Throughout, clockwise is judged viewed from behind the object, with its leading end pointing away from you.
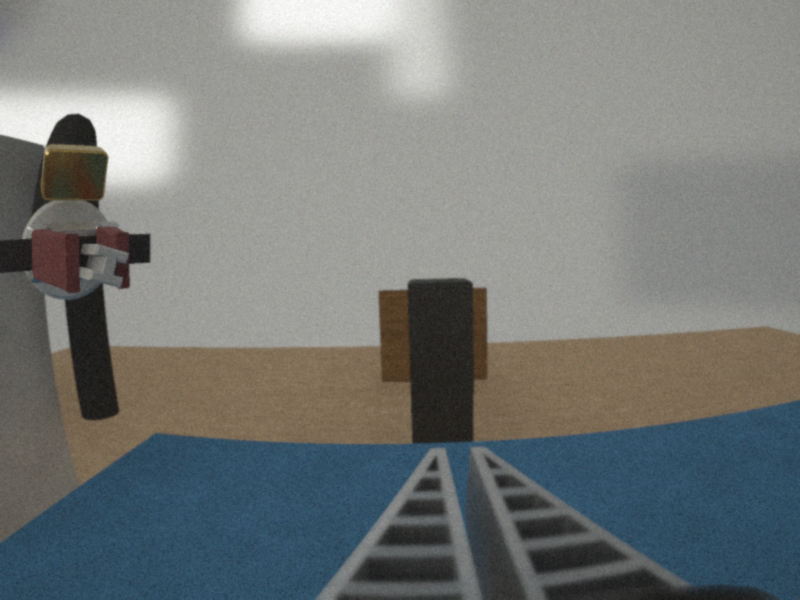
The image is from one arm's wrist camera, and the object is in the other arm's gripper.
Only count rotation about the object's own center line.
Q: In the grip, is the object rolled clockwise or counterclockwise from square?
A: counterclockwise
